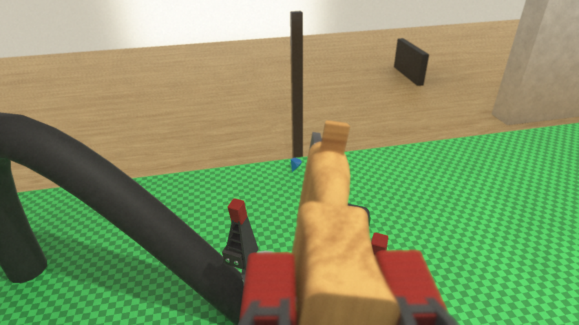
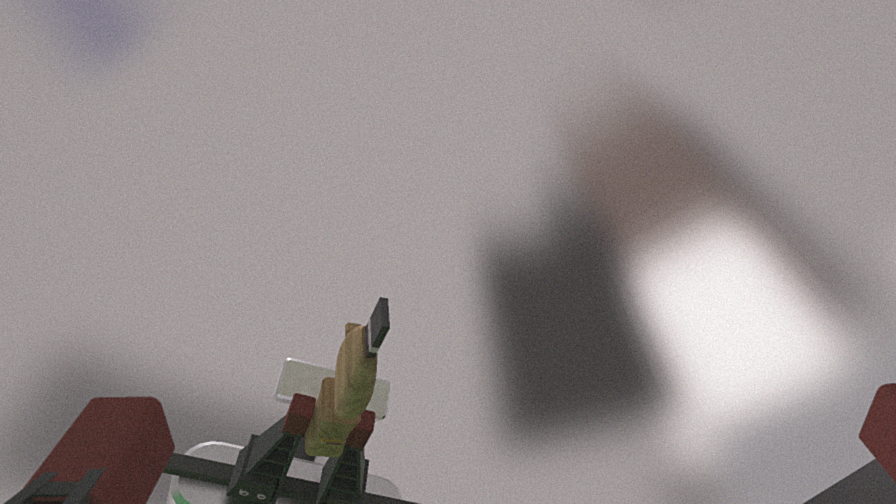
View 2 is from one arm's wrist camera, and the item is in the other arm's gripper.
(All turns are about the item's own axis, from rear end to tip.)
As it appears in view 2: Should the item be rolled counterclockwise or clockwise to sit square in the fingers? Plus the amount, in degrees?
clockwise, 9 degrees
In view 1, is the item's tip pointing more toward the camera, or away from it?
away
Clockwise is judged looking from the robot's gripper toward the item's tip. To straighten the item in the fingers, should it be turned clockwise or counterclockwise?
counterclockwise
